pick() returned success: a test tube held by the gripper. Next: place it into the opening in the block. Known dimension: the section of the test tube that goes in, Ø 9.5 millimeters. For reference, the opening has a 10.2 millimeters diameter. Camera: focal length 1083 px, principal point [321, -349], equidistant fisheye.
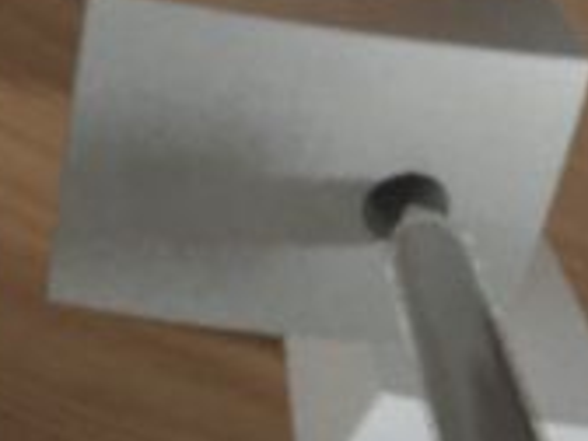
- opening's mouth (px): [406, 208]
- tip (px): [414, 212]
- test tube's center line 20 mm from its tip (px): [448, 316]
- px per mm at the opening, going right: 8.7
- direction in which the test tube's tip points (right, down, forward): [-0.09, -0.07, 0.99]
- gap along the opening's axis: 0.2 mm
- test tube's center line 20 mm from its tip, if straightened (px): [447, 316]
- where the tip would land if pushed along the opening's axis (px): [414, 211]

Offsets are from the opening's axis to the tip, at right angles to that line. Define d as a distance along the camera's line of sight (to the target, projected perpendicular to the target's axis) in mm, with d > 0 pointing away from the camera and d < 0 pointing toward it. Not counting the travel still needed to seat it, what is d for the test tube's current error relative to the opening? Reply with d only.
0.8

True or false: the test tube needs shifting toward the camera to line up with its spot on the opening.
True

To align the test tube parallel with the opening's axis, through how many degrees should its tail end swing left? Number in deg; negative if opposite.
0

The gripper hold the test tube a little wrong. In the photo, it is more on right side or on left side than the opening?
Right side

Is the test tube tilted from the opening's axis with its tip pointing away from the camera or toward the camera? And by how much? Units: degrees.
0°
